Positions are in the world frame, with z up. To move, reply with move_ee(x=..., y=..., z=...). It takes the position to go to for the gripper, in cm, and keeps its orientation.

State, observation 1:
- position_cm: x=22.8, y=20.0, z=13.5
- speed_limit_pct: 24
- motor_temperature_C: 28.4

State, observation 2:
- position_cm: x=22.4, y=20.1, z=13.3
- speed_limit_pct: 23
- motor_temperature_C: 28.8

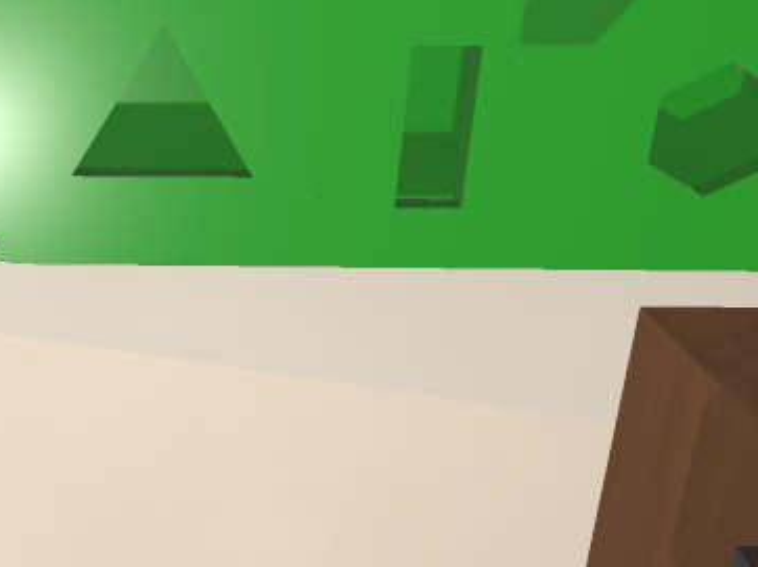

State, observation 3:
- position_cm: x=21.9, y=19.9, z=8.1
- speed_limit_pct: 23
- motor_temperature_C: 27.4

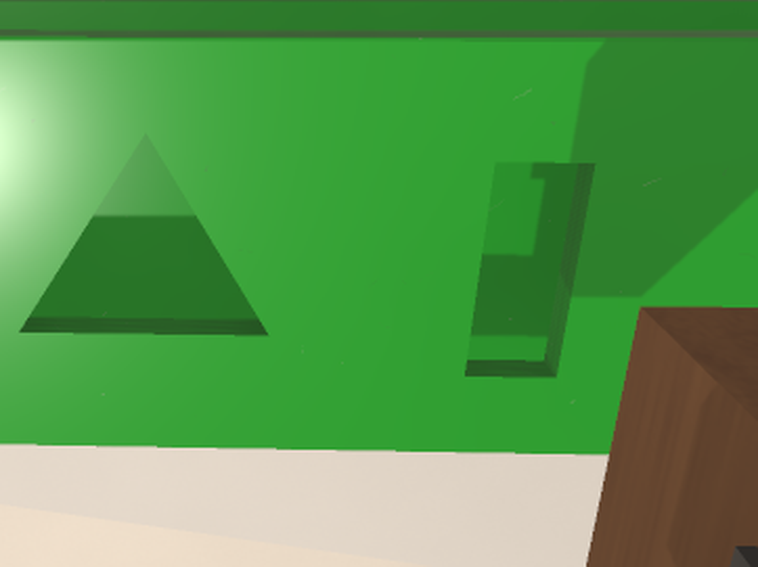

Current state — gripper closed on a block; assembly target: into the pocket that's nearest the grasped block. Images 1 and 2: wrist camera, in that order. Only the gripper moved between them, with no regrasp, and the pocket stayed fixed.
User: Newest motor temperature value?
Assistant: 27.4 C
